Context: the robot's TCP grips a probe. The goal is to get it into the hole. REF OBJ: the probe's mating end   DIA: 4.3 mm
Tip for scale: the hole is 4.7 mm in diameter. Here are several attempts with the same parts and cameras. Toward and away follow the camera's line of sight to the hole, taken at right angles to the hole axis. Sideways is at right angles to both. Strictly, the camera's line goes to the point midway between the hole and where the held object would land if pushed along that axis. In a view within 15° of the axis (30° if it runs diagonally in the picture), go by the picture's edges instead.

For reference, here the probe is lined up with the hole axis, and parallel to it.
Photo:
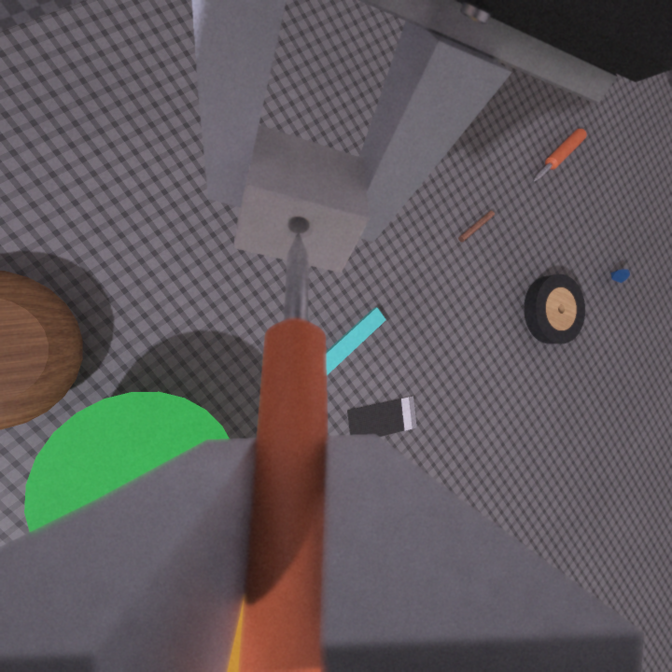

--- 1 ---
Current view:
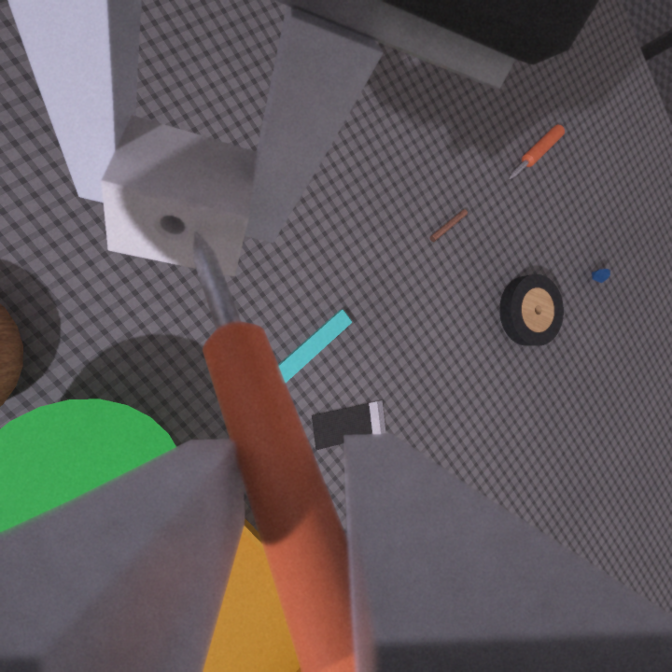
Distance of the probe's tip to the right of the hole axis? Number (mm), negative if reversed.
4
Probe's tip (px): (196, 232)

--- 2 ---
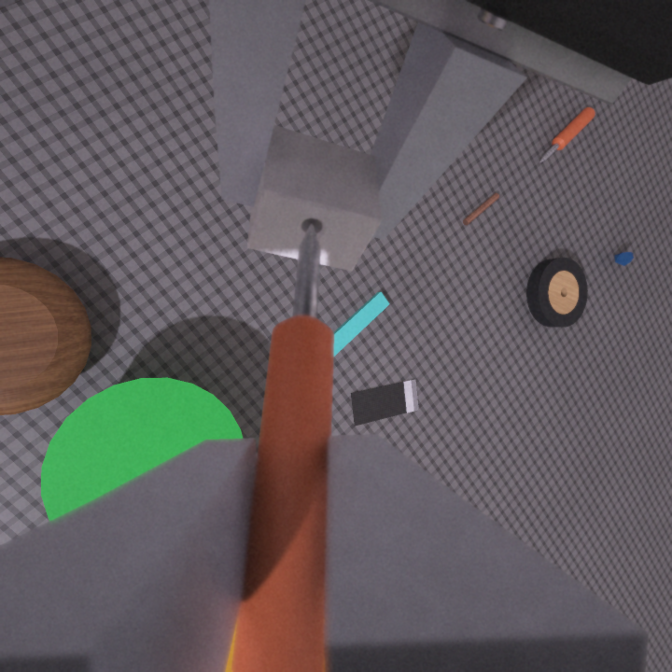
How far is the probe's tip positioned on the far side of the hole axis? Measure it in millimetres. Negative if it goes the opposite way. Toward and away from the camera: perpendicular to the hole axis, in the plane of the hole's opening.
-4
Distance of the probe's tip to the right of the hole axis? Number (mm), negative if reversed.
0
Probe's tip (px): (311, 225)

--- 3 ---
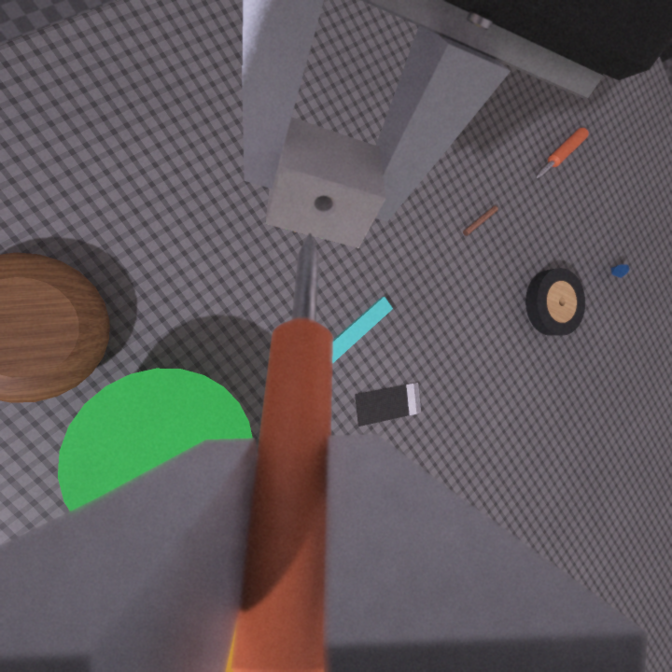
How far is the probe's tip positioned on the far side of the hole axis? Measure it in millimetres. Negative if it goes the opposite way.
-6
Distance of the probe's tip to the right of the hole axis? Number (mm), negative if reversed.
-3
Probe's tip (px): (310, 234)

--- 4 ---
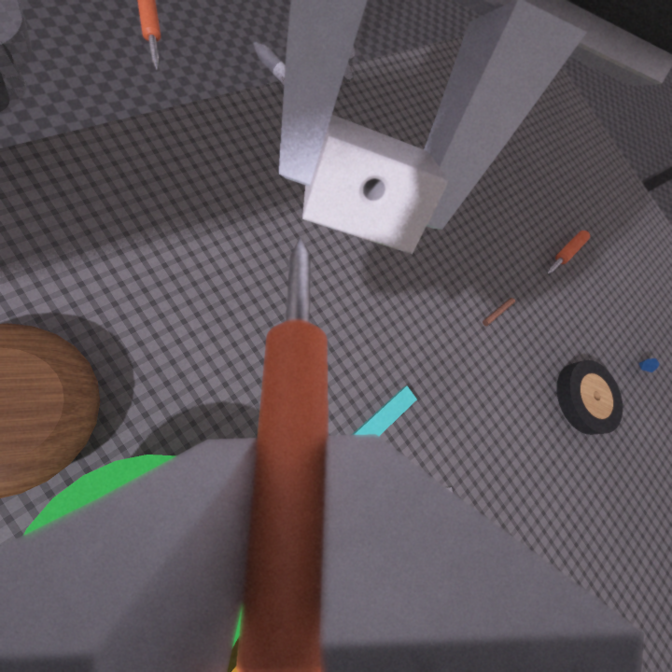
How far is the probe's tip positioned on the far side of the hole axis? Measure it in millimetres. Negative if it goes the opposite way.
8
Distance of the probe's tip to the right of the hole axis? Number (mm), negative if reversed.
-16
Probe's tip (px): (300, 238)

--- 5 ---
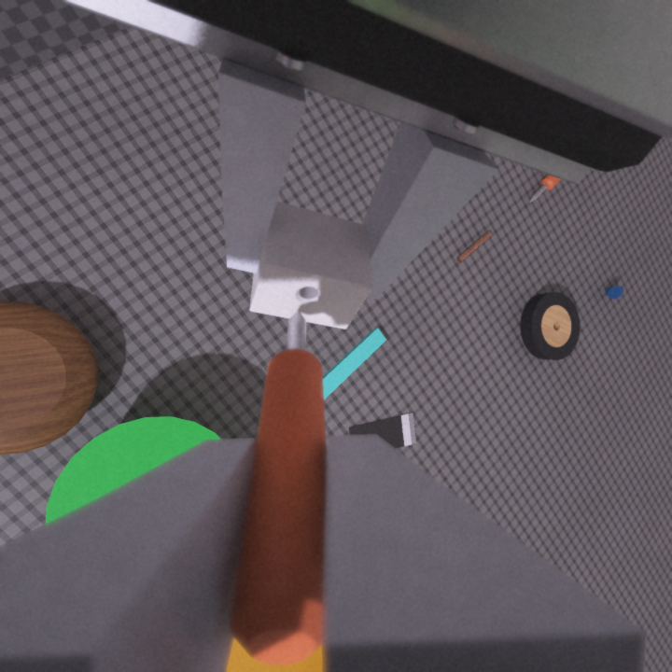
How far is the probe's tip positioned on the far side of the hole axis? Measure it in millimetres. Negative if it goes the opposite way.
6
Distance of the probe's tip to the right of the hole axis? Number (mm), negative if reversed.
-3
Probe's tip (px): (297, 311)
